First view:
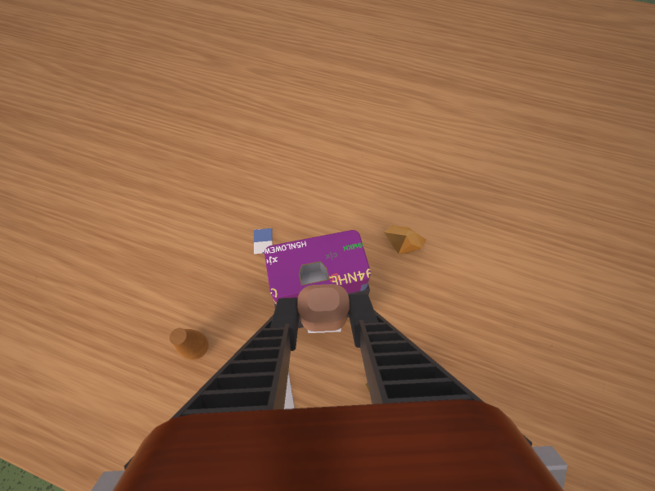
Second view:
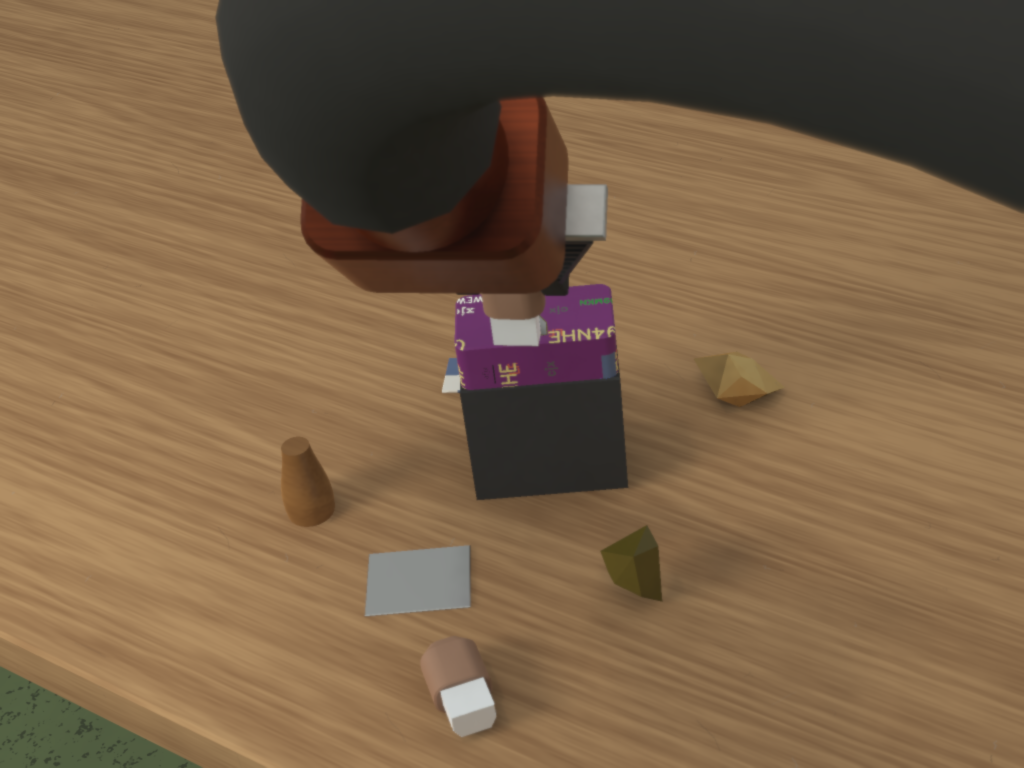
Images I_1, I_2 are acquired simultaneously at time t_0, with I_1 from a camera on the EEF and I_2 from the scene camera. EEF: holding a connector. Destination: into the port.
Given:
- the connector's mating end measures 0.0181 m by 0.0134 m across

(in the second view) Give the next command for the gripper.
Roll the connector 9° anticlockwise, as seen from its tail end. Move the connector 3 mm to the right and 41 mm further from the camera. Then guide it straight in.
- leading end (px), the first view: (324, 320)
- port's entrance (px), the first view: (313, 272)
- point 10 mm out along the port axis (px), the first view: (312, 266)
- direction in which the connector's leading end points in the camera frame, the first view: [0.00, 0.43, 0.90]
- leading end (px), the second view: (518, 335)
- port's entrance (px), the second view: (524, 326)
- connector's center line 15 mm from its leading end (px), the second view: (514, 306)
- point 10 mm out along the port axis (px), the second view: (522, 308)
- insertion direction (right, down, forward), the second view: [0.10, 0.77, 0.63]
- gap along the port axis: 27 mm
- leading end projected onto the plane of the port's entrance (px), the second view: (524, 386)
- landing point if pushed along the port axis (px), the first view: (324, 331)
